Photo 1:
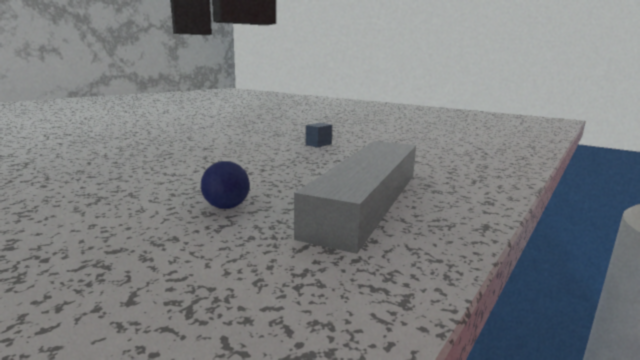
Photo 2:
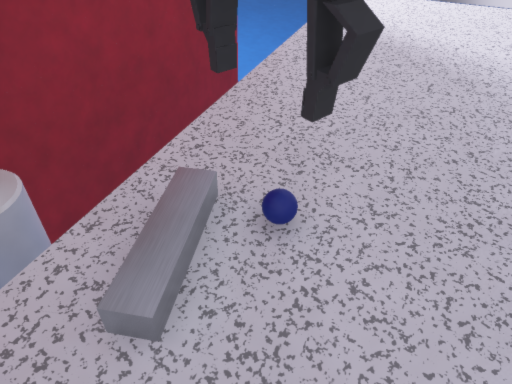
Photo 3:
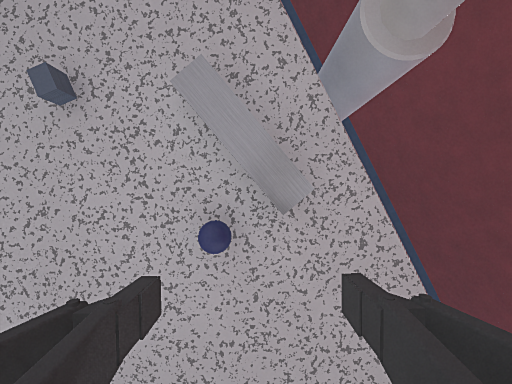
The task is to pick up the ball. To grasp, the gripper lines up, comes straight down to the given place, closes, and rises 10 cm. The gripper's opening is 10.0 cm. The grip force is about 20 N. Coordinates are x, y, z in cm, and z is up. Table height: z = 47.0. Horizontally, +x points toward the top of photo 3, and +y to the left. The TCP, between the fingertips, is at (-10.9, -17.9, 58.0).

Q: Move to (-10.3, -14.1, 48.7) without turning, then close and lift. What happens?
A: It's held firmly, and lifts cleanly.

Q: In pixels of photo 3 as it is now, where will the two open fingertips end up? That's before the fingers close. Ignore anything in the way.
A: (161, 242) and (265, 241)

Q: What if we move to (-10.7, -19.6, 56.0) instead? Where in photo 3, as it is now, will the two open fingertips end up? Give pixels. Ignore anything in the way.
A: (200, 276) and (354, 274)
